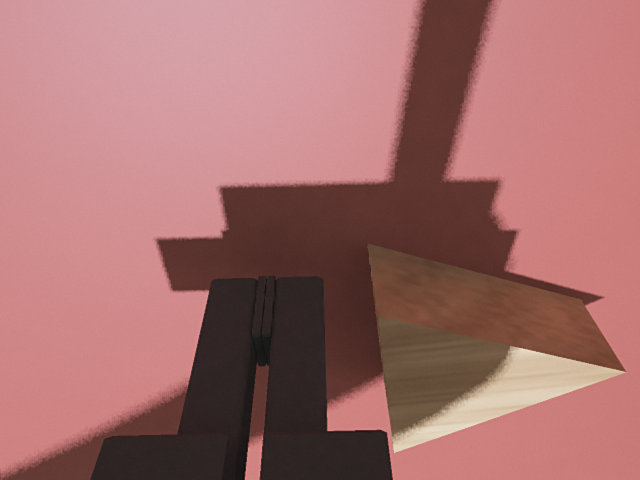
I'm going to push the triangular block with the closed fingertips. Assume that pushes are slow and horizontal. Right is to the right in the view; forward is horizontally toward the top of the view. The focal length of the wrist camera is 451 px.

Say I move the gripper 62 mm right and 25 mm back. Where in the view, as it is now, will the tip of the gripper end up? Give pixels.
(470, 345)

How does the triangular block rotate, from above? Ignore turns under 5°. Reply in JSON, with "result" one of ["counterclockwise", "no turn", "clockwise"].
{"result": "clockwise"}
